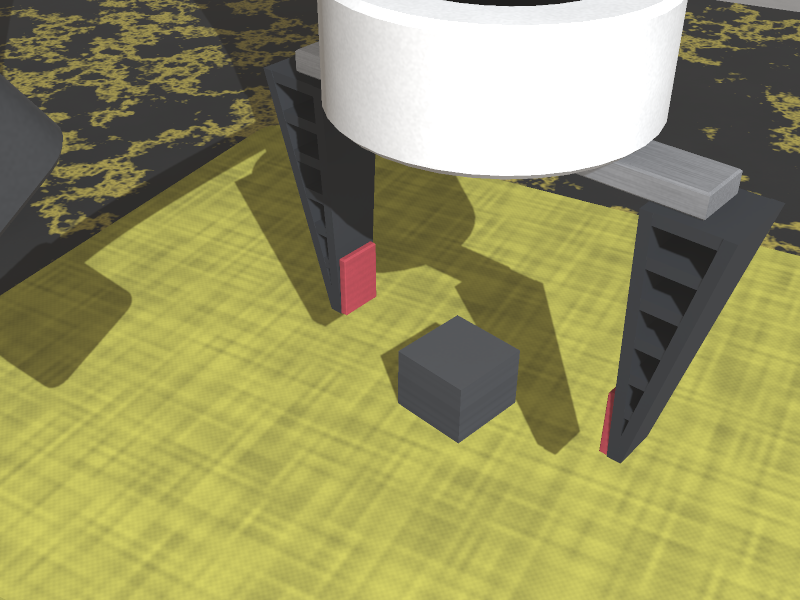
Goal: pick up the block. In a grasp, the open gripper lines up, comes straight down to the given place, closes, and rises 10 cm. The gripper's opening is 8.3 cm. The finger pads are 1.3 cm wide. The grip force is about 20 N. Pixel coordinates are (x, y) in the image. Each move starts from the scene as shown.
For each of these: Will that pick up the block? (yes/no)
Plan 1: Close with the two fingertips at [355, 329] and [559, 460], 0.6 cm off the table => yes
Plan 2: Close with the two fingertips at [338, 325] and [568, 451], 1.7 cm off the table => yes
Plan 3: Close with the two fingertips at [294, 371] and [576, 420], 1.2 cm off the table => no
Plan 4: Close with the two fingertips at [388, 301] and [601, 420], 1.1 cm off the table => yes
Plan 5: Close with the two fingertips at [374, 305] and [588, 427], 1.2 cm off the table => yes
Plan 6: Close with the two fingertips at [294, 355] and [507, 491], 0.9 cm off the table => no
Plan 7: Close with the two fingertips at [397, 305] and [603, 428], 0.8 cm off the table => yes
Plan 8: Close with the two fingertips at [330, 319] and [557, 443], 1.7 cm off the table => yes
